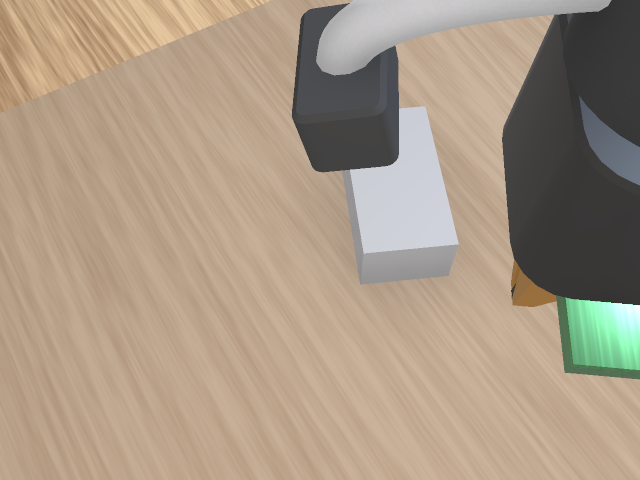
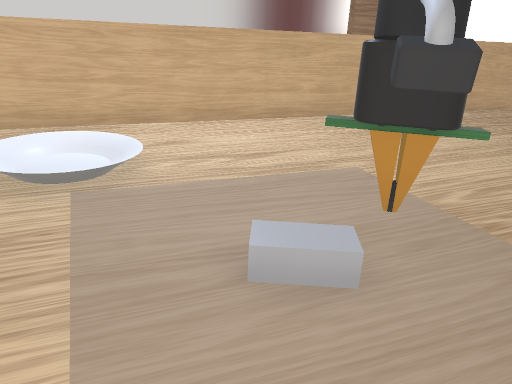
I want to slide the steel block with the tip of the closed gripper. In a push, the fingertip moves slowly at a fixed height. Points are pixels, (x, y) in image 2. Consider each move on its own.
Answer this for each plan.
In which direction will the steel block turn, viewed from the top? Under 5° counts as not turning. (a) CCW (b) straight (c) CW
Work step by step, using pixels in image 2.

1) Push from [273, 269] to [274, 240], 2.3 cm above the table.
Center of mass: [302, 252]
Looking along the push, its line passes 2.1 cm left of the center of mass.
Pushing on the left turns it clockwise.
Answer: c

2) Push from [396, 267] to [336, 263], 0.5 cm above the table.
Center of mass: [302, 252]
Looking along the push, its line passes 0.4 cm right of the center of mass.
That leaves almost no lever to turn it.
Answer: b

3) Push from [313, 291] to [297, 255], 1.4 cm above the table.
Center of mass: [302, 252]
Looking along the push, its line passes 0.5 cm left of the center of mass.
Pushing on the left turns it clockwise.
Answer: c

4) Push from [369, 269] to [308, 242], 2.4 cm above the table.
Center of mass: [302, 252]
The line of the push goes through the center of mass.
The fingertip meets that side 49° from head-on, so it slides along it, and the force ends up right of the center of mass.
That turns it counterclockwise.
Answer: a

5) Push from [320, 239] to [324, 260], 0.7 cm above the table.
Center of mass: [302, 252]
Looking along the push, its line passes 1.7 cm left of the center of mass.
Pushing on the left turns it clockwise.
Answer: c
